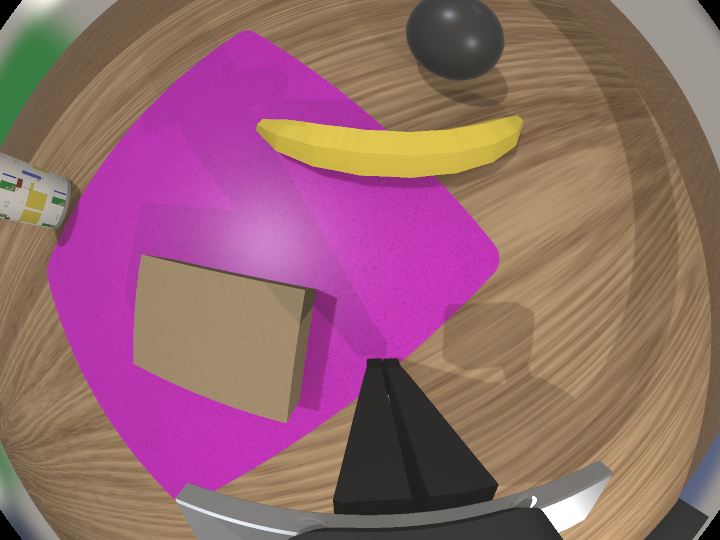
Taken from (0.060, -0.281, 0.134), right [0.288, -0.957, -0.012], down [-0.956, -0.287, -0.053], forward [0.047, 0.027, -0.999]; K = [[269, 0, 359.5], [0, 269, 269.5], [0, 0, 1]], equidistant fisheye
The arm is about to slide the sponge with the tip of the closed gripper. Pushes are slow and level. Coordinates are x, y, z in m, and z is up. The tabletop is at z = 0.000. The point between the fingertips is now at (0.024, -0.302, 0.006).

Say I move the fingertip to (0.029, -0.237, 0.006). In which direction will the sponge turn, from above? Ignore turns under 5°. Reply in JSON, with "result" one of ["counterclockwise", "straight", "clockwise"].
{"result": "counterclockwise"}

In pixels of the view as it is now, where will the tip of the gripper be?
(262, 316)

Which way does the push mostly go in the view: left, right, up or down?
left

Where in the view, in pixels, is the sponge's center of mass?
(213, 331)
